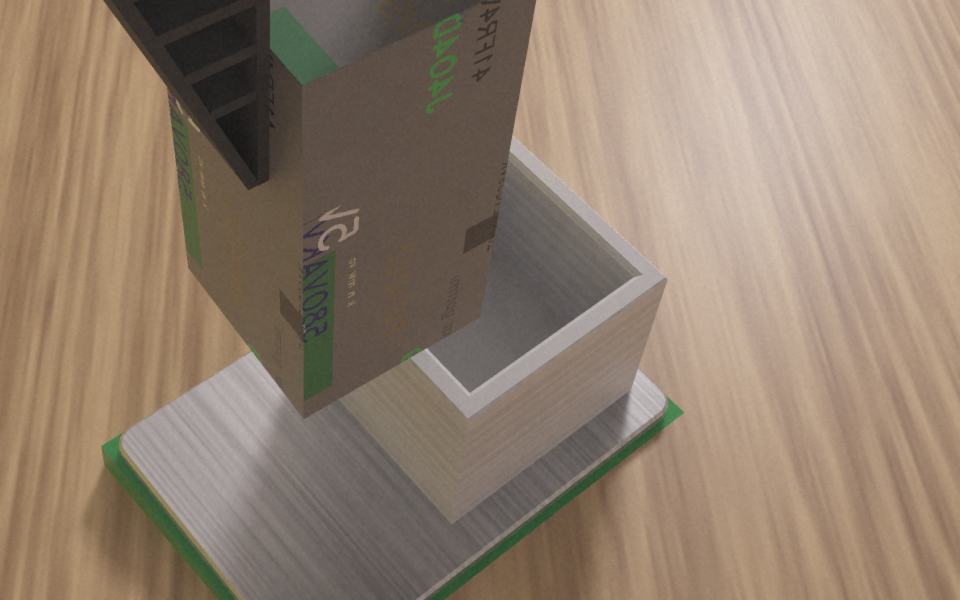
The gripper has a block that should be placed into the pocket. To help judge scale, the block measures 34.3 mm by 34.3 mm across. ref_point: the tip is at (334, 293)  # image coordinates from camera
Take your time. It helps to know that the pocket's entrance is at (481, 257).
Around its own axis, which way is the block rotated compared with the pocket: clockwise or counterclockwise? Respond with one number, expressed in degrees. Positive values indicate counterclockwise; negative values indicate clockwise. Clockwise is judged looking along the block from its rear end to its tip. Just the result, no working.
-4
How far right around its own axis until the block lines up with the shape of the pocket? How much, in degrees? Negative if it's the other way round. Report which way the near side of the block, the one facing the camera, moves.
+4
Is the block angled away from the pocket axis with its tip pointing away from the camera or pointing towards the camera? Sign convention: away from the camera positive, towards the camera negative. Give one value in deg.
0
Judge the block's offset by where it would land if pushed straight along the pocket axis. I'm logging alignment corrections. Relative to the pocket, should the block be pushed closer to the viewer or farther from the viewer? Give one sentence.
It should be pushed farther from the viewer.
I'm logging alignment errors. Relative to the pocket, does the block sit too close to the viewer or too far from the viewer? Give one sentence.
It sits too close to the viewer.
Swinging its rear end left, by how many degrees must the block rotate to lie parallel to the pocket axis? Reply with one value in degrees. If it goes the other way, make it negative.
+1
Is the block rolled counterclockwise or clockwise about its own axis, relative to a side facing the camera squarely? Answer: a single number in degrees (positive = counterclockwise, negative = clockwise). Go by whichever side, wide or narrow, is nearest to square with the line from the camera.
+35
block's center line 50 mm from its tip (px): (339, 82)
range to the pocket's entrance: 26.2 cm
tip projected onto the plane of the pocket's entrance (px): (334, 348)
